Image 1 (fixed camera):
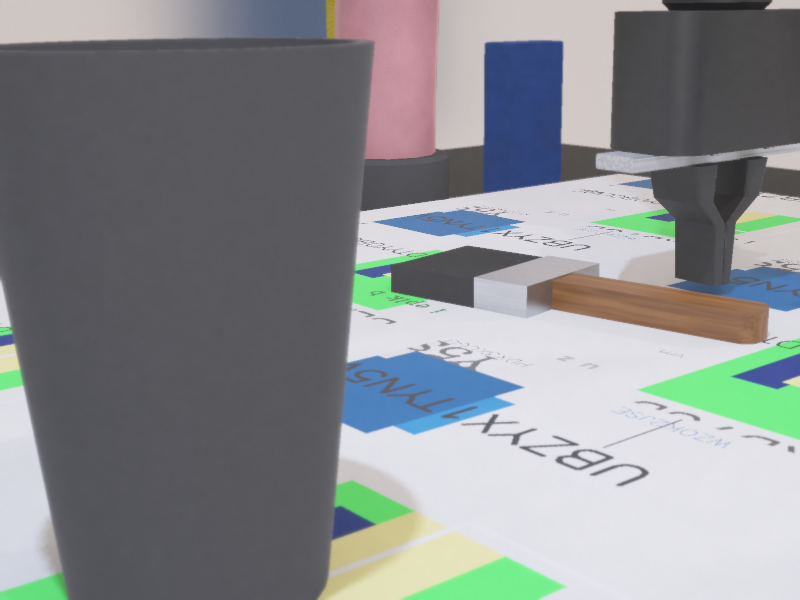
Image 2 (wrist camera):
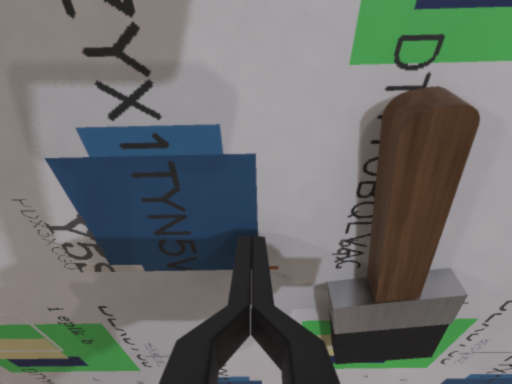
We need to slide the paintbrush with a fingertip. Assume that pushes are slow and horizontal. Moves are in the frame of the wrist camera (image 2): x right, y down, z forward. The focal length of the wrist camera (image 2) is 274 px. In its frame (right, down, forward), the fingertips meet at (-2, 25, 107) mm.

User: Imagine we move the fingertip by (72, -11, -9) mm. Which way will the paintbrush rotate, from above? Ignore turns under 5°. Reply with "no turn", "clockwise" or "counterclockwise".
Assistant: clockwise
